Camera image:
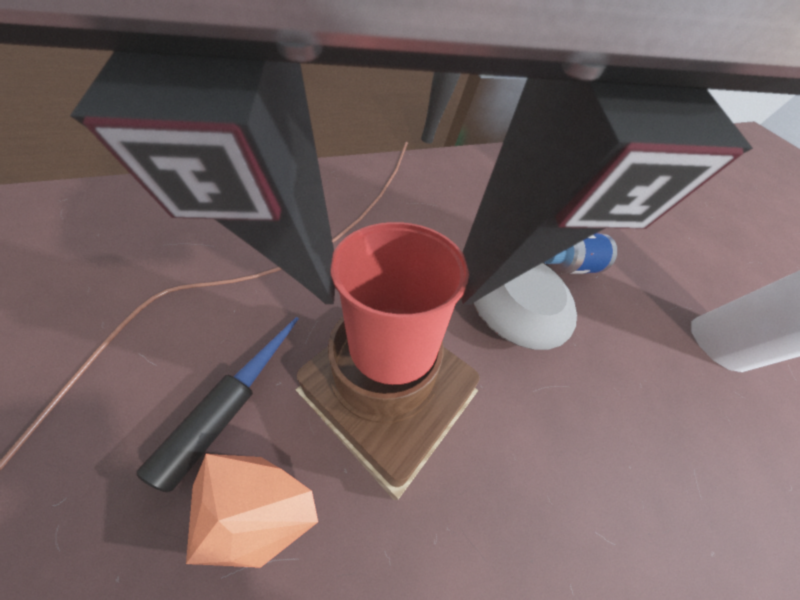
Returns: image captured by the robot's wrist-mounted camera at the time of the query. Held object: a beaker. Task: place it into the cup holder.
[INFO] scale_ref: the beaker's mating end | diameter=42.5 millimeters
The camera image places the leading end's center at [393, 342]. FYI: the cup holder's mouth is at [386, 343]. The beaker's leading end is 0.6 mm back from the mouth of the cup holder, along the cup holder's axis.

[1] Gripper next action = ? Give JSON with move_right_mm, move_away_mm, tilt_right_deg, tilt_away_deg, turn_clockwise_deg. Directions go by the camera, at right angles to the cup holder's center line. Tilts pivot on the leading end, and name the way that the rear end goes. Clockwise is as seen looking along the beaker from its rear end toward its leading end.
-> {"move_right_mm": -3.4, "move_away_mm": -0.1, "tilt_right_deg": 0, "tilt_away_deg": 0, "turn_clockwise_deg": 0}
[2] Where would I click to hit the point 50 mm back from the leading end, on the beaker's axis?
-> [400, 266]
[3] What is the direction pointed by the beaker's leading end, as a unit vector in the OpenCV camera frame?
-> [-0.06, 0.65, 0.76]
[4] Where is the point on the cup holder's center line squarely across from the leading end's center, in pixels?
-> [386, 342]
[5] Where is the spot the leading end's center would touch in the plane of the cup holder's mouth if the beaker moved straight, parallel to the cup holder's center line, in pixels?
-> [393, 343]
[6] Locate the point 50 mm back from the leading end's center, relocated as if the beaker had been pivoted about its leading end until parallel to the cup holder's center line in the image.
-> [400, 266]
